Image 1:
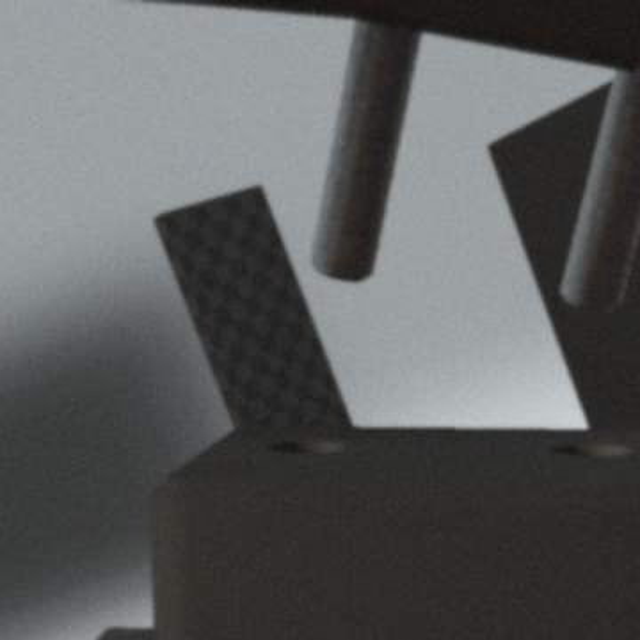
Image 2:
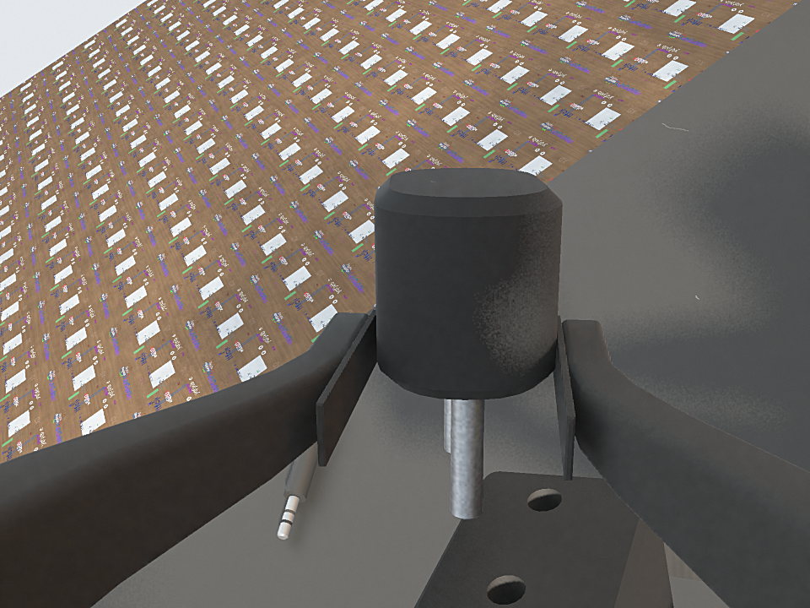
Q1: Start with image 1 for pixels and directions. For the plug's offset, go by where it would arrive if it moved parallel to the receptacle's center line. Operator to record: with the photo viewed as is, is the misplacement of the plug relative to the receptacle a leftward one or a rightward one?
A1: Rightward
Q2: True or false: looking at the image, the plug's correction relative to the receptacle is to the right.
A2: False
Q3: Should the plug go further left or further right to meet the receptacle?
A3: left
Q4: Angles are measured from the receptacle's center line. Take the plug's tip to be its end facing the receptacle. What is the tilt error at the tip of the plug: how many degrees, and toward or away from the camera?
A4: 10° away from the camera
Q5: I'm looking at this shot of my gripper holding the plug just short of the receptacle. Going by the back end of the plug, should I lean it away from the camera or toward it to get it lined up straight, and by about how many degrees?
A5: Away from the camera, 10°
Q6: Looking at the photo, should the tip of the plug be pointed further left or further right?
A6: It should be pointed further right.
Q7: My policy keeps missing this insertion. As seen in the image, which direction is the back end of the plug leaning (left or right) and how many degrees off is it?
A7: Right, 12 degrees
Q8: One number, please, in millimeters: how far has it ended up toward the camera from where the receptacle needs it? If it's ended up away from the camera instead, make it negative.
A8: -8.3 mm
